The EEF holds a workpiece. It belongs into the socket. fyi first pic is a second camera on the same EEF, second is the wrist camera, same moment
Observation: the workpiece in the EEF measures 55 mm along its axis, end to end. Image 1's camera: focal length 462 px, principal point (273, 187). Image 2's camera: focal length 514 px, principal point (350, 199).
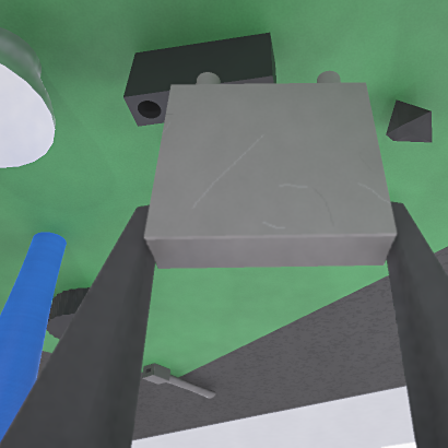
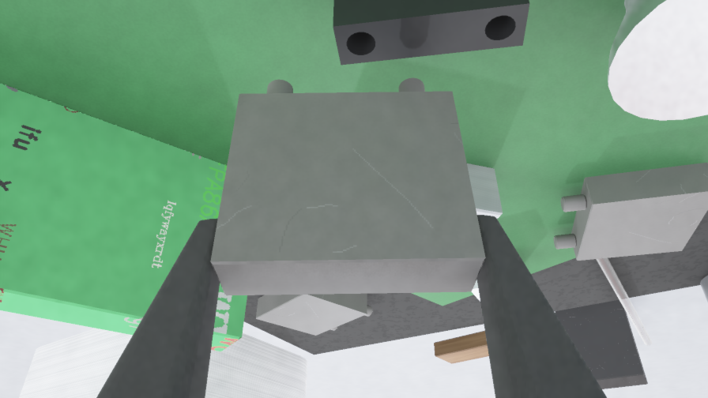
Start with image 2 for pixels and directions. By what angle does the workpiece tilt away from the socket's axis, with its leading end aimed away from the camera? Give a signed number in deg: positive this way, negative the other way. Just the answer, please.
3
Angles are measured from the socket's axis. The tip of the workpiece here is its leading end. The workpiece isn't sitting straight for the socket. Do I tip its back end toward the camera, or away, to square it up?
Away
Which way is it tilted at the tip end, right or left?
left
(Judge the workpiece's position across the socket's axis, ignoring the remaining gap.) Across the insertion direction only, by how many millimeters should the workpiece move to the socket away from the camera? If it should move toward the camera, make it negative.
-10 mm
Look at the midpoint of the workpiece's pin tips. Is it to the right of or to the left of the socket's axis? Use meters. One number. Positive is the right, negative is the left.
-0.021
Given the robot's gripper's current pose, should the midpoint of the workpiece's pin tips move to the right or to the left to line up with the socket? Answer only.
Right
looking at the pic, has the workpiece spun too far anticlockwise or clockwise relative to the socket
clockwise
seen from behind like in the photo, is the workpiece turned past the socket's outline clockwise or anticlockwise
clockwise
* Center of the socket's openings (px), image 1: (202, 102)
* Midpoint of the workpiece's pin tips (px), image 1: (268, 79)
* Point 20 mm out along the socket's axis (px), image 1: (197, 149)
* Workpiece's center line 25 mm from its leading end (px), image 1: (269, 146)
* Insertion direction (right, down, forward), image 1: [-0.04, -0.76, 0.64]
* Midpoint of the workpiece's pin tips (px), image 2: (345, 87)
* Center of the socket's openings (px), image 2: (429, 36)
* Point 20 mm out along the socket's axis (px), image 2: (436, 95)
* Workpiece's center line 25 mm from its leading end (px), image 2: (346, 161)
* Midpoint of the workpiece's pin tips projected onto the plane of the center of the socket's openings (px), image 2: (346, 73)
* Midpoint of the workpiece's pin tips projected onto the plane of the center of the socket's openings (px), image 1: (268, 68)
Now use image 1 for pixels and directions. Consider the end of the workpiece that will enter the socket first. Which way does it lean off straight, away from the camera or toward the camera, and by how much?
Toward the camera, 3°
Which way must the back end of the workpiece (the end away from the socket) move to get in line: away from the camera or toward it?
Toward it
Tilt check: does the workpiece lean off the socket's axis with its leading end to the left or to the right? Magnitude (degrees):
Right, 1°
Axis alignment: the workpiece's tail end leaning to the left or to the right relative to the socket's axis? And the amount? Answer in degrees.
Left, 1°
